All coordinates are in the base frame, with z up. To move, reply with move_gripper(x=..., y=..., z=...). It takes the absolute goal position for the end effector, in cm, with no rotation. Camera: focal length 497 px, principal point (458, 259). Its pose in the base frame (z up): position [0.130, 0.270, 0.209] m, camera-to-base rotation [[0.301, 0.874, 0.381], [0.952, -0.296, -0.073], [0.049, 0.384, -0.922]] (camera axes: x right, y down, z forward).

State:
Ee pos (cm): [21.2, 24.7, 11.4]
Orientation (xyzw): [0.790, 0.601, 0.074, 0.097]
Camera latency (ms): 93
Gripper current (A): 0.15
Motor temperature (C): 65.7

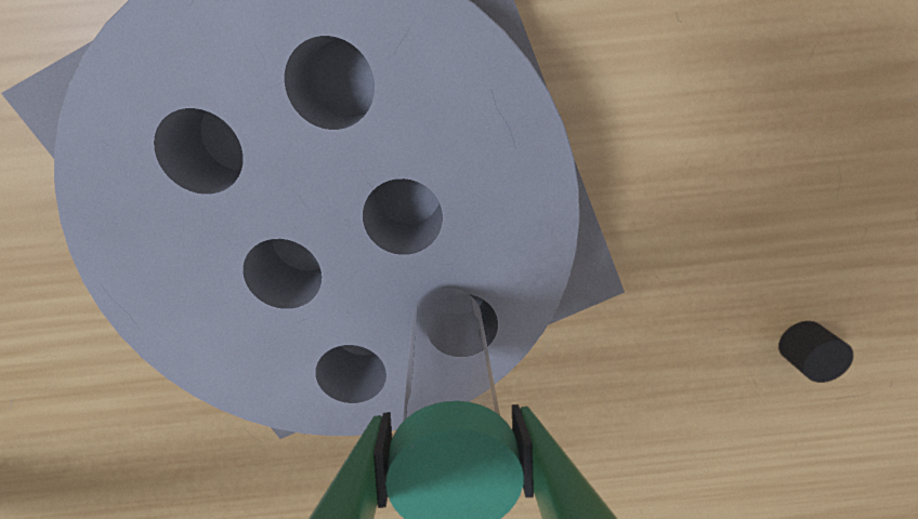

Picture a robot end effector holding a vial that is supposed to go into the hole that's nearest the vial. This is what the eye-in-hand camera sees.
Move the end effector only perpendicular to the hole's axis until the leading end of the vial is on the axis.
move_gripper(x=21.8, y=25.1, z=11.4)
